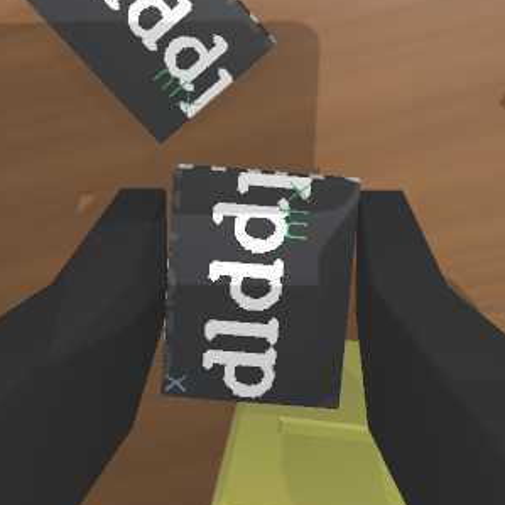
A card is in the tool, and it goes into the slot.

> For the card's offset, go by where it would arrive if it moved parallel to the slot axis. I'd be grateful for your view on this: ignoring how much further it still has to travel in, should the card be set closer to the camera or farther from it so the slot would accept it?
closer
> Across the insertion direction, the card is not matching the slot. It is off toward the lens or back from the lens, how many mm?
Back from the lens, 2 mm.
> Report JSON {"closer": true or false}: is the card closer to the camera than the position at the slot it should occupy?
{"closer": false}
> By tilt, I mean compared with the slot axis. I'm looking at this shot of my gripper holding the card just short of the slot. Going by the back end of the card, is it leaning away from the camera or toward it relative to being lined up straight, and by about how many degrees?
Away from the camera, 2°
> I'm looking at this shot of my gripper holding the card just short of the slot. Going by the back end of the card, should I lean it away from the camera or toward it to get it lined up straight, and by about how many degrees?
Toward the camera, 2°
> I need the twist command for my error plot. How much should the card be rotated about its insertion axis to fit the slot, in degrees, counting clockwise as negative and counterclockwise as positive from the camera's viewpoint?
-4°
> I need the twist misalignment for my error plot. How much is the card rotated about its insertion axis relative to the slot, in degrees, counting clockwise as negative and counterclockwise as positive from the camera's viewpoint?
4°
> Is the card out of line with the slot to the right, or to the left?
left
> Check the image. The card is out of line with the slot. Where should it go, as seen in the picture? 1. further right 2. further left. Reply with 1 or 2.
1
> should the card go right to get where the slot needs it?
yes
